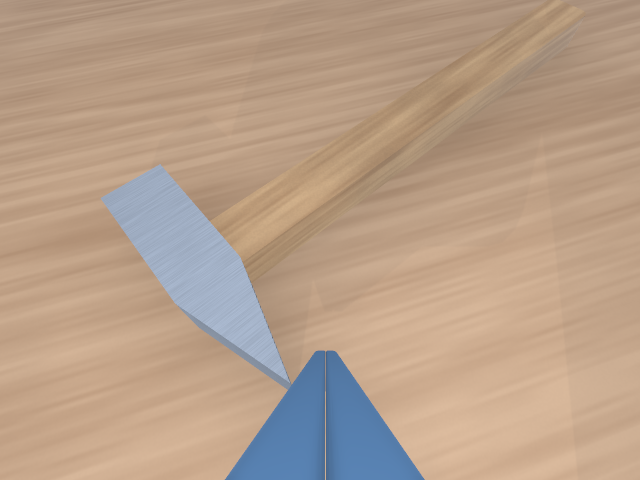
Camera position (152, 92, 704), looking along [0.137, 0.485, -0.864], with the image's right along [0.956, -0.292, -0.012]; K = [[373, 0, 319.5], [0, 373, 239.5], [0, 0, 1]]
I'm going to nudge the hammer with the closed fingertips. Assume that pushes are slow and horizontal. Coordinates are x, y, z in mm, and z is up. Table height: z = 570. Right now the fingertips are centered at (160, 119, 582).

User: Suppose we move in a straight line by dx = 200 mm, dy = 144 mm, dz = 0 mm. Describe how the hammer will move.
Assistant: It slides along with almost no turn.

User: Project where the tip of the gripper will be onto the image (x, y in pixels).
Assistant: (580, 10)
